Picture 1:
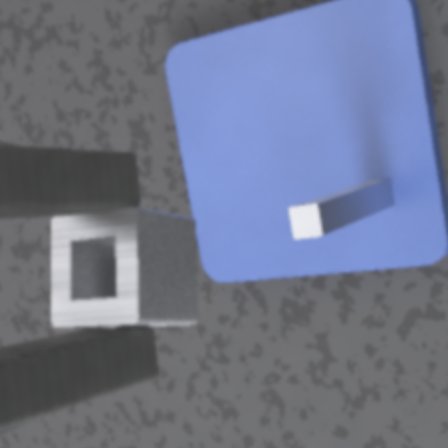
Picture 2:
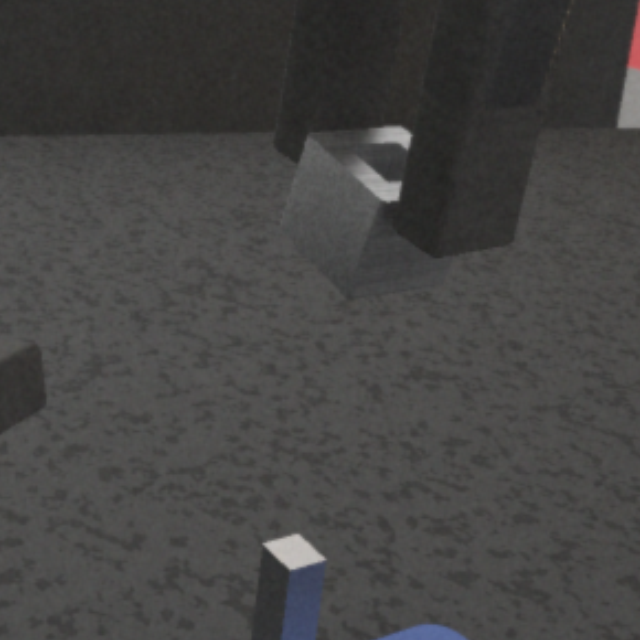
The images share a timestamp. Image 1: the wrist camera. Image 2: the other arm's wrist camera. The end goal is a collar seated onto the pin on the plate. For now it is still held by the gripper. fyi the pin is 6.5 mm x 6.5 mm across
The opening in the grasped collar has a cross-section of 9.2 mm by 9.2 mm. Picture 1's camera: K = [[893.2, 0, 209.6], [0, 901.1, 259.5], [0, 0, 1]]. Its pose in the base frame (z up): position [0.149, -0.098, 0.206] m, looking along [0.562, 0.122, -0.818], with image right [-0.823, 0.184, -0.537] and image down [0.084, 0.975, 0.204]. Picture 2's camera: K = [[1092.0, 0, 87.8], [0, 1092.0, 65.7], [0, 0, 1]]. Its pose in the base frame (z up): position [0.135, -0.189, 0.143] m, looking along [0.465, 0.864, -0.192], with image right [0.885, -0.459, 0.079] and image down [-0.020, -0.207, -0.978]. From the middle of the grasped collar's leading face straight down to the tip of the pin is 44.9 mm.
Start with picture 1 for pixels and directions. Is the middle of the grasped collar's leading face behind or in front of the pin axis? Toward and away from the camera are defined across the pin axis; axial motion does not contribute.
Behind
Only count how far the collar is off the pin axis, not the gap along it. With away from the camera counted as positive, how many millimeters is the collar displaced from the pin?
5.3 mm
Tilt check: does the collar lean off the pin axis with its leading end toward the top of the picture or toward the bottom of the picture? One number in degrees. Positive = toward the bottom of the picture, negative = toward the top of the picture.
15
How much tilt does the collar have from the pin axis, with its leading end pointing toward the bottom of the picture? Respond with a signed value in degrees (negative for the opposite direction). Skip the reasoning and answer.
15
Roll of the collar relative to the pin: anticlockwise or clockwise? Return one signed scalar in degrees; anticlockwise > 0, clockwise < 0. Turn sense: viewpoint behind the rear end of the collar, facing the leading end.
-1
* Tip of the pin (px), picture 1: [305, 221]
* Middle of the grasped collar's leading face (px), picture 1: [155, 273]
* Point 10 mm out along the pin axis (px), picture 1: [282, 230]
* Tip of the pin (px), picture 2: [294, 551]
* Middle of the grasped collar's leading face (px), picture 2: [359, 256]
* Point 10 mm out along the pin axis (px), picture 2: [302, 489]
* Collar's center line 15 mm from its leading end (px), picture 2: [391, 165]
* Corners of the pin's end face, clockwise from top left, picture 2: [262, 543], [298, 533], [326, 559], [290, 570]
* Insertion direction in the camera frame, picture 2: [-0.08, 0.98, 0.19]
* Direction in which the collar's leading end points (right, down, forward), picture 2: [-0.19, 0.89, 0.42]
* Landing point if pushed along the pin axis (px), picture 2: [320, 541]
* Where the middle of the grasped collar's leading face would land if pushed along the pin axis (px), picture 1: [283, 226]
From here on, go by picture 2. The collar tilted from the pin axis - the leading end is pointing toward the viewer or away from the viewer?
Away
